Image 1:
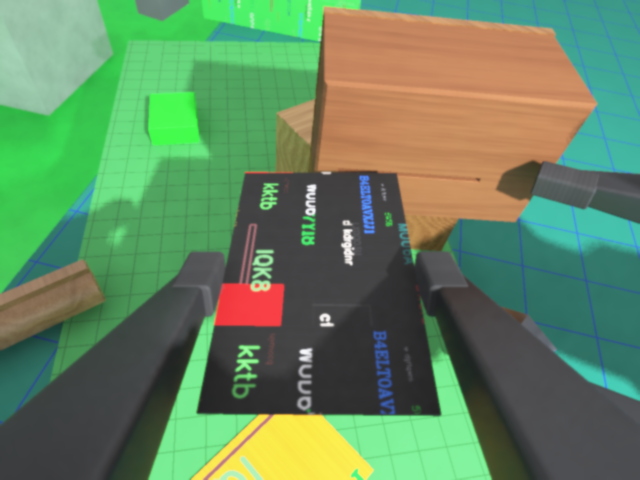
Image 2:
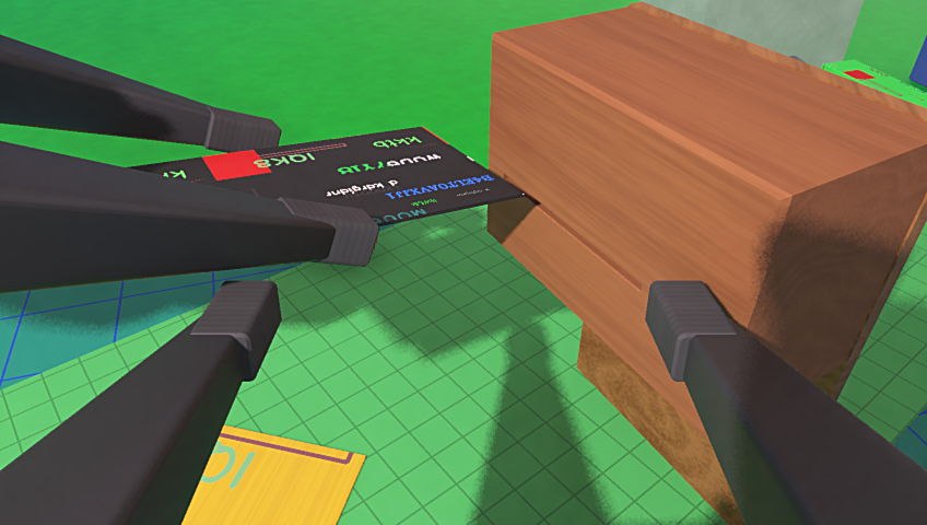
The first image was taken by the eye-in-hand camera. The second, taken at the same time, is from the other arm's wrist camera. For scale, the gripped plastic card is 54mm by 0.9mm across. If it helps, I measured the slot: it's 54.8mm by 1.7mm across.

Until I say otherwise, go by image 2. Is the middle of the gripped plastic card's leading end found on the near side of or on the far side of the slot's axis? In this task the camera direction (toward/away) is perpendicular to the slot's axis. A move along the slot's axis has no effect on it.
Far side

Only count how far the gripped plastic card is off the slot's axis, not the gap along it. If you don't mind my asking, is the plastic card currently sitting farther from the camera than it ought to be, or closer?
farther

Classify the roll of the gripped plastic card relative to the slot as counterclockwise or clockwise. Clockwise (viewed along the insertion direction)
Counterclockwise

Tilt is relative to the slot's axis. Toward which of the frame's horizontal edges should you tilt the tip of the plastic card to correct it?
Toward the top edge

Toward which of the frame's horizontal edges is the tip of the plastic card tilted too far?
Toward the bottom edge

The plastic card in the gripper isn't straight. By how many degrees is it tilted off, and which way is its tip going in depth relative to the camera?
3°, tip away from the camera

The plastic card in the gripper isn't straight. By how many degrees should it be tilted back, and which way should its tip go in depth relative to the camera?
3°, tip toward the camera
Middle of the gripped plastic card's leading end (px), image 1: (320, 173)
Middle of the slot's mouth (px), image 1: (409, 175)
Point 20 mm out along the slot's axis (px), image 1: (416, 215)
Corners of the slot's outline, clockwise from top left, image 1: (339, 168), (478, 178), (477, 182), (339, 171)
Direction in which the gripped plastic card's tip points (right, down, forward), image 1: [0.01, -0.73, 0.69]
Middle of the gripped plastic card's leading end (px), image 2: (468, 157)
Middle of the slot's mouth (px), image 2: (563, 225)
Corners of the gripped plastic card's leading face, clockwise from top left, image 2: (425, 127), (521, 191), (521, 194), (424, 130)
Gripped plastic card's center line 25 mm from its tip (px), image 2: (382, 171)
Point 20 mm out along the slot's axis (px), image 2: (493, 249)
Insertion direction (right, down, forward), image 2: [0.87, -0.30, 0.40]
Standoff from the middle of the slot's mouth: 0.70 cm
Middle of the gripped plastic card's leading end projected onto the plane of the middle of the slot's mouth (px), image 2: (490, 151)
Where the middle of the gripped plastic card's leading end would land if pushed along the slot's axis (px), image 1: (321, 159)

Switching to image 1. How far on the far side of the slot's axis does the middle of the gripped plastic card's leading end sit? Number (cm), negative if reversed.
-1.22
